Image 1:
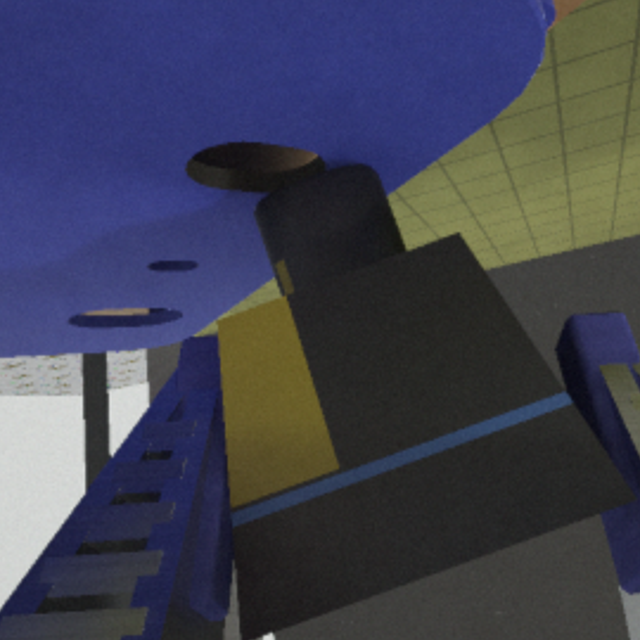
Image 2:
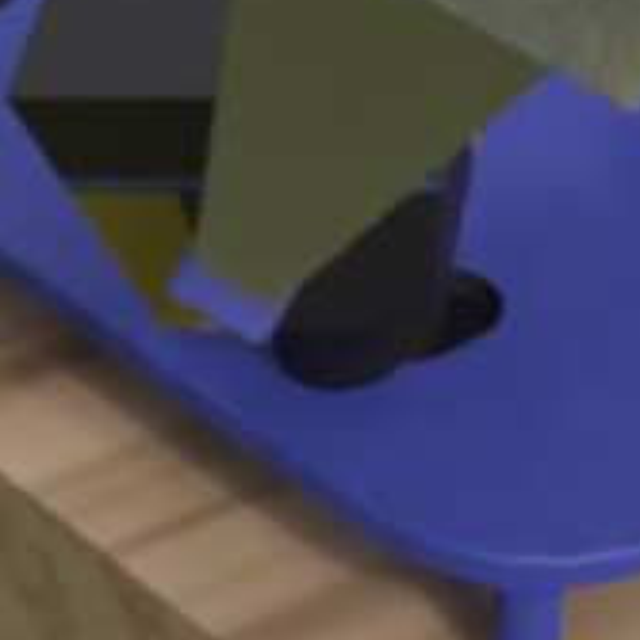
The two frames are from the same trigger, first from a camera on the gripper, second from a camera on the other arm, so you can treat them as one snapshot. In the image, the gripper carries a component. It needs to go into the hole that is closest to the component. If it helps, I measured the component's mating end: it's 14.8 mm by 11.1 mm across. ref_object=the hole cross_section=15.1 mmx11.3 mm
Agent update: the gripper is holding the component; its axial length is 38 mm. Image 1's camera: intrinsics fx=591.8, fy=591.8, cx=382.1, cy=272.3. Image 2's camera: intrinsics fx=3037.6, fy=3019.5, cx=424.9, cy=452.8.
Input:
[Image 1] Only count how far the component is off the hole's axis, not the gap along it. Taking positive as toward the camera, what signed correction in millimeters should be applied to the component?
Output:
+3.3 mm
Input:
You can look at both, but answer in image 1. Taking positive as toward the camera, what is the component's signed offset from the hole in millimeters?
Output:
-3.3 mm
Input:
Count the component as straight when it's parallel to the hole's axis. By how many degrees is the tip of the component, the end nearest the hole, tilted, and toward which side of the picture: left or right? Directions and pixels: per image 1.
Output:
12° to the left
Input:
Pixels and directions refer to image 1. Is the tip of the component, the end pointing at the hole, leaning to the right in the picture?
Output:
No
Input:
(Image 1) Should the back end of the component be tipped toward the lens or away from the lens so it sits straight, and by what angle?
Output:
Toward the lens, 5°
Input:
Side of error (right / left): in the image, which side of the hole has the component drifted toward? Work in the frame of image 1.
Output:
Right
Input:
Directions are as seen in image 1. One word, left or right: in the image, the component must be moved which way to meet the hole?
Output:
left
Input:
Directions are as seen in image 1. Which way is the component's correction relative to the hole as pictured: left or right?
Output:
Left
